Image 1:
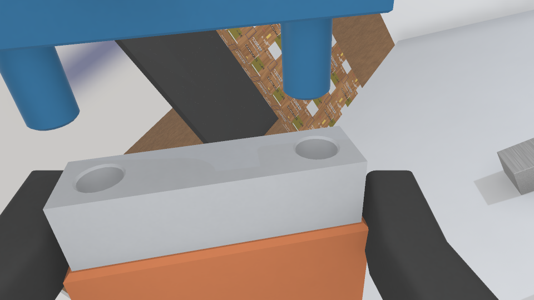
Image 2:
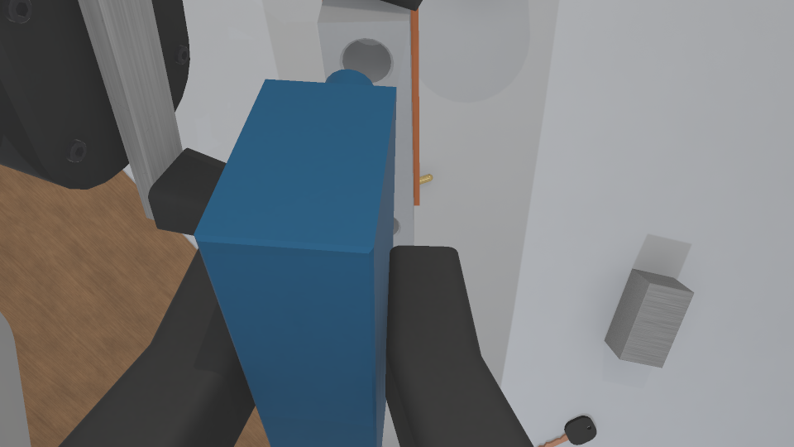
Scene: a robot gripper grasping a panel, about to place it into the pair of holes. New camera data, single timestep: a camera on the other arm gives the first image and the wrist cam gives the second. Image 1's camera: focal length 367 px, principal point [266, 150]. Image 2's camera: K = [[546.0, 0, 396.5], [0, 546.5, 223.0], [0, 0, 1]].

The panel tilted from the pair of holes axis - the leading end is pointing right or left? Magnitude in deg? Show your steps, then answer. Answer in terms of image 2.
Leading end at [355, 191]
30 mm back along its center line: [326, 337]
If it were straight, that would be at [339, 340]
The difference has a component of 12.6 px left
At about 7.21 px/mm, that's 12.6 / 7.21 = 1.7 mm
Its tail end leans asin(1.7 / 30) = 3° that way, so its leading end points right
=> right, 3 degrees
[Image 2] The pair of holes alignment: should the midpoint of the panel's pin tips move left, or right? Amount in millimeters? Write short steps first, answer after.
Leading end at [355, 191], pair of holes at [374, 156]
Gap along the axis ≈ 13.2 mm
Pushed straight in, it lands at [360, 144]
Its miss has a component of 15.5 px left
Scale that way ≈ 5.13 px/mm
Offset = 15.5 / 5.13 = 3.0 mm
=> right, 3.0 mm
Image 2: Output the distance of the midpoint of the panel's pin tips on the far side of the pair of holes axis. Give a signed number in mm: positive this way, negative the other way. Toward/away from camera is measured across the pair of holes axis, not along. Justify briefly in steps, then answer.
Image 2: leading end at [355, 191], pair of holes at [374, 156]
Image 1: leading end at [183, 105], pair of holes at [212, 161]
Let g be the gap along the axis, d the offset away from image 2's camera, and s the offset to the right in image 2
s ≈ -3.0 mm
In image 2 it looks 6.4 mm out along the axis: 0.64 g + 0.76 d + 0.02 s = 6.4
In image 1 it looks 9.9 mm out along the axis: 0.85 g - 0.09 d + 0.52 s = 9.9
Solving: g = 13.2 mm, d = -2.6 mm
=> -2.6
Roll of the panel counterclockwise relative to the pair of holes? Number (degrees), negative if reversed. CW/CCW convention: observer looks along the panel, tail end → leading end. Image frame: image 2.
-3
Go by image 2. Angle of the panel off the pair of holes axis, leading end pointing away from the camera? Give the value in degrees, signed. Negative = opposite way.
1
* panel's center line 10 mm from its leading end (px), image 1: [171, 45]
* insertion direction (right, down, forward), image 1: [0.05, 0.86, 0.51]
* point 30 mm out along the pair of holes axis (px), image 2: [365, 278]
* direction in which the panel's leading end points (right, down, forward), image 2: [0.08, -0.71, 0.70]
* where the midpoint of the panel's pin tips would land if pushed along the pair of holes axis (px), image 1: [195, 171]
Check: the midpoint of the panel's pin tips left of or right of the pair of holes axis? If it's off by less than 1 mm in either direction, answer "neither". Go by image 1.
left
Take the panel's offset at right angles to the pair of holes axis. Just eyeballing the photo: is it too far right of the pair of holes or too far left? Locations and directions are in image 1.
It's too far left.
